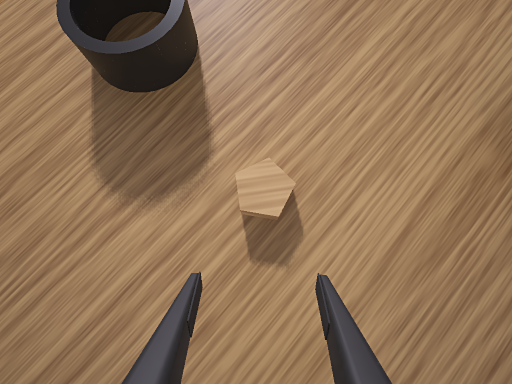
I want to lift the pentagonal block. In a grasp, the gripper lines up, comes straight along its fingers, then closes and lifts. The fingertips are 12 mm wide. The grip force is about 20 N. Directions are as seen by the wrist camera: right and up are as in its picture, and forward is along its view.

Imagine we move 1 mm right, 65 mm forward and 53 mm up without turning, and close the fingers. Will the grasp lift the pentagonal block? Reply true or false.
true

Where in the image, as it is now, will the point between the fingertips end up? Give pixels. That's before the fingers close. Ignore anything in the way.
[259, 184]
